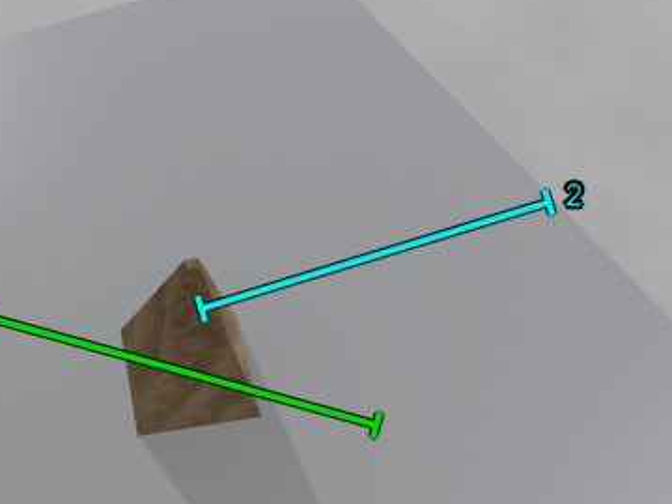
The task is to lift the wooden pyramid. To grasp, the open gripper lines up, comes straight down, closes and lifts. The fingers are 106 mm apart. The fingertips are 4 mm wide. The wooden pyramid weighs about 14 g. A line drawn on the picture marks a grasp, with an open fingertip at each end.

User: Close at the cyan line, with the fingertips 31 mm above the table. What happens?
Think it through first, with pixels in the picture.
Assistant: Open fingertips: (201, 308) and (548, 202)
Way in: a finger hits the wooden pyramid at (184, 260).
Answer: A finger hits the wooden pyramid on the way in.
